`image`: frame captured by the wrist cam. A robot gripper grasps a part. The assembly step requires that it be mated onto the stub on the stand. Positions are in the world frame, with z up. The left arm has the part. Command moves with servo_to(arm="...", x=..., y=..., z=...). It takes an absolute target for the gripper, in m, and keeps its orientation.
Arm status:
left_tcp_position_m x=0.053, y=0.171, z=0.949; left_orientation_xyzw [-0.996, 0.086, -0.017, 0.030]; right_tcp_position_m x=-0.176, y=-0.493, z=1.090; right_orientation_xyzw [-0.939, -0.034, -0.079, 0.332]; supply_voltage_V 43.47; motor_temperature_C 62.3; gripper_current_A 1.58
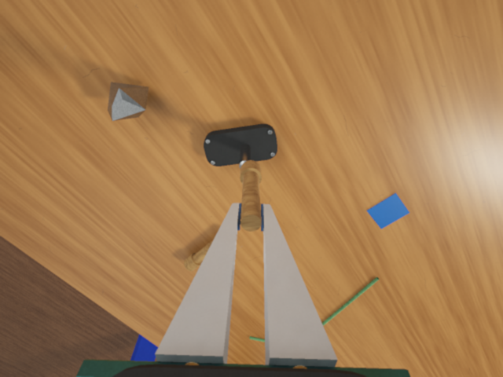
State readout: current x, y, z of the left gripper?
x=0.053, y=0.171, z=0.949

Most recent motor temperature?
62.3 C

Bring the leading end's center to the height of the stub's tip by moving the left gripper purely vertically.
servo_to(arm="left", x=0.053, y=0.171, z=0.939)

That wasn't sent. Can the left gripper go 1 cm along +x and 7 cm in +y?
servo_to(arm="left", x=0.063, y=0.241, z=0.949)
